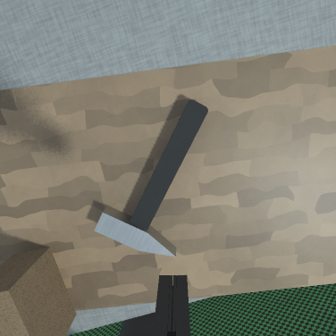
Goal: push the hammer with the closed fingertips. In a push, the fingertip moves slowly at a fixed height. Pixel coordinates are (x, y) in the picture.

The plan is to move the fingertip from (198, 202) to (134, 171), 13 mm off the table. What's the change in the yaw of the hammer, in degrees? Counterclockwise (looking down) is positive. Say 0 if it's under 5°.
38
